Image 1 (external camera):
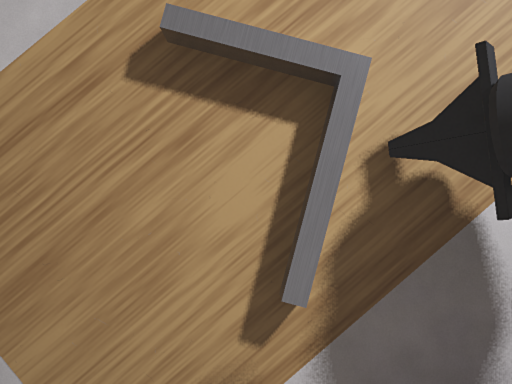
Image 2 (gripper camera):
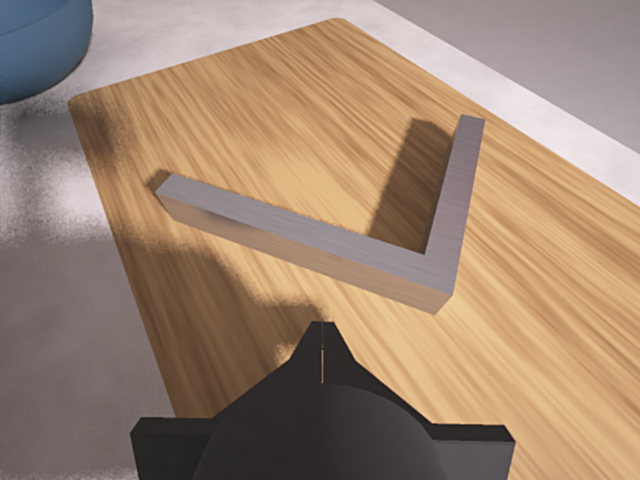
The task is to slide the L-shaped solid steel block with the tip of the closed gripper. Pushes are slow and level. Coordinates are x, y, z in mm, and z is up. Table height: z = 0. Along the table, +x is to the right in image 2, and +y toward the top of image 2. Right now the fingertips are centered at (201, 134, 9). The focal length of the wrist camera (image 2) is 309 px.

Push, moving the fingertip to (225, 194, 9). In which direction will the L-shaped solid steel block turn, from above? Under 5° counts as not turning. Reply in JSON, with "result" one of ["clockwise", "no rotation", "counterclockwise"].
{"result": "no rotation"}

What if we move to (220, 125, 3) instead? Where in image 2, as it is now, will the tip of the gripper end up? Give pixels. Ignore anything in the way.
(364, 352)

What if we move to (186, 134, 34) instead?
(283, 307)

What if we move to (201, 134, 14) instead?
(322, 324)

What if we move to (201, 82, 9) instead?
(323, 471)
